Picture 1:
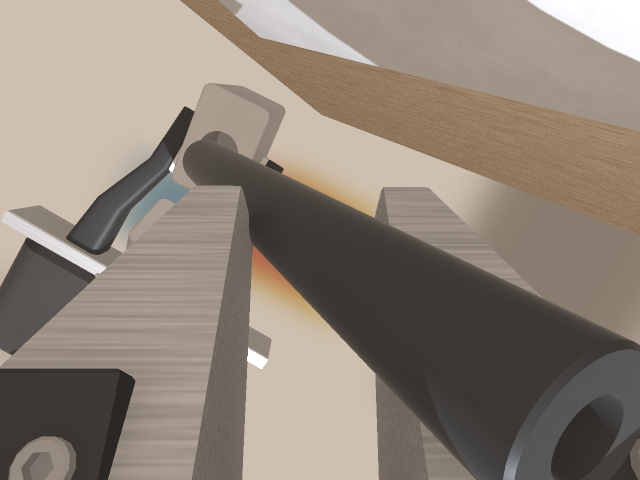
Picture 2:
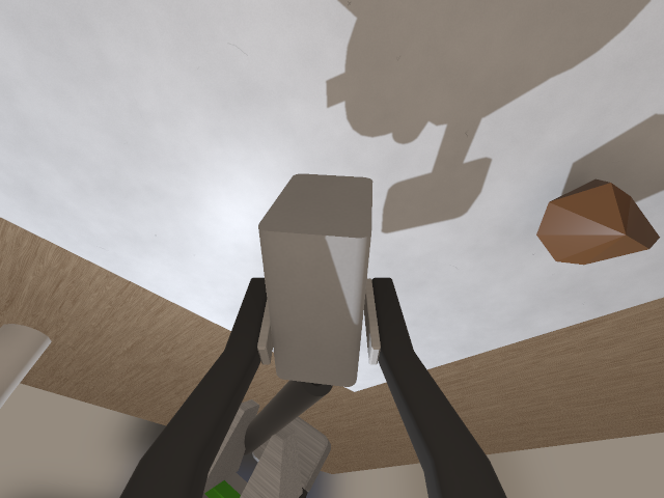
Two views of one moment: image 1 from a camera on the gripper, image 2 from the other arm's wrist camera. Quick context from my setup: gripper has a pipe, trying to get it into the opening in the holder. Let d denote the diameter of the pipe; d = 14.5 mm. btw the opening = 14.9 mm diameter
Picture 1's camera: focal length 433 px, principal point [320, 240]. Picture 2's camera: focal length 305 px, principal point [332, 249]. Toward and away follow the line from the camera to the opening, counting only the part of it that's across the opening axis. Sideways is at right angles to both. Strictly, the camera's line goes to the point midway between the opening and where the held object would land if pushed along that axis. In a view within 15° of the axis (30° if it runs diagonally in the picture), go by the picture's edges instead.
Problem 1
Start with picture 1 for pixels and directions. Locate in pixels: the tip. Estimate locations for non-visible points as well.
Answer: [205, 162]

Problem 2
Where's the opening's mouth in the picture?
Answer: [218, 151]

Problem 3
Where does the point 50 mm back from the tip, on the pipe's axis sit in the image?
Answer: [250, 194]

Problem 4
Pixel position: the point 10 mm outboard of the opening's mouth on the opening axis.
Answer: [210, 154]

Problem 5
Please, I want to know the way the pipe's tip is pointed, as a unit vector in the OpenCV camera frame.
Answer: [-0.42, -0.30, 0.86]

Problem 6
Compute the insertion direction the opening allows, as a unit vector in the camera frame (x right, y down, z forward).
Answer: [0.03, -0.32, 0.95]

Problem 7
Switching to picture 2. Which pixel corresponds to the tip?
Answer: [317, 377]

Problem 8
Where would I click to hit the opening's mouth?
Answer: [322, 338]

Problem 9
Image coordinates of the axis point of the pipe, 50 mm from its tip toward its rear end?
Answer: [280, 411]

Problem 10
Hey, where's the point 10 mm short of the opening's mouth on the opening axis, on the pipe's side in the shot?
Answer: [322, 356]

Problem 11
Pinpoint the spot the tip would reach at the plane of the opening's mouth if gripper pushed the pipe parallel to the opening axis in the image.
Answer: [316, 336]

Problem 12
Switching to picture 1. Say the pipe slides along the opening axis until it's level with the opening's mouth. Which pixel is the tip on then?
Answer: [223, 153]

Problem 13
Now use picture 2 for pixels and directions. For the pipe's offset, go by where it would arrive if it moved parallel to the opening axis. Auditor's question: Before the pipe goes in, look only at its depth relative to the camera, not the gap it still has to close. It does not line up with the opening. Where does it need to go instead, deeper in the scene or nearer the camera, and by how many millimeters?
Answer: Nearer the camera, 0.6 mm

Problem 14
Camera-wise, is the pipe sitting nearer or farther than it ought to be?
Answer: farther

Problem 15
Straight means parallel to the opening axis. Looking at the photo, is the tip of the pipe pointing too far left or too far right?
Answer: It's pointing too far right.

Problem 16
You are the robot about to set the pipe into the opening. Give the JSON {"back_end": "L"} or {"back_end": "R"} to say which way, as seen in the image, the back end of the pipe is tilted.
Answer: {"back_end": "L"}

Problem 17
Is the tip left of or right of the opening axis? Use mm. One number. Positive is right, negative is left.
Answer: -2.1

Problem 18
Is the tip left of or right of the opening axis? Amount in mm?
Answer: left, 2.1 mm

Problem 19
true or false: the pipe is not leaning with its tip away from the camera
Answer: true

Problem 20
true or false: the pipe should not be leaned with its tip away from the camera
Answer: false

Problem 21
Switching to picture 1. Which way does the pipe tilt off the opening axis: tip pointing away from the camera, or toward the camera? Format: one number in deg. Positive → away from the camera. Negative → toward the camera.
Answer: 25

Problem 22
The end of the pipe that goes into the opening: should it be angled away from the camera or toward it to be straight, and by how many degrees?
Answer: Toward the camera, 25°
